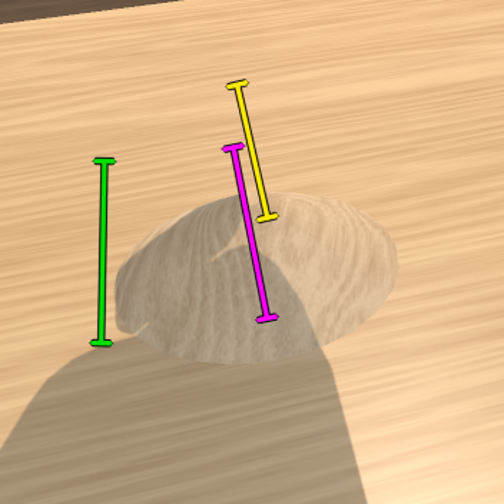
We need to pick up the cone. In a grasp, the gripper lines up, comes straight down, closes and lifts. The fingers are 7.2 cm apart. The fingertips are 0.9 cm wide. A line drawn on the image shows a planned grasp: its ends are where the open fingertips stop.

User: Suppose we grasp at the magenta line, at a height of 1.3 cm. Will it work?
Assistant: No
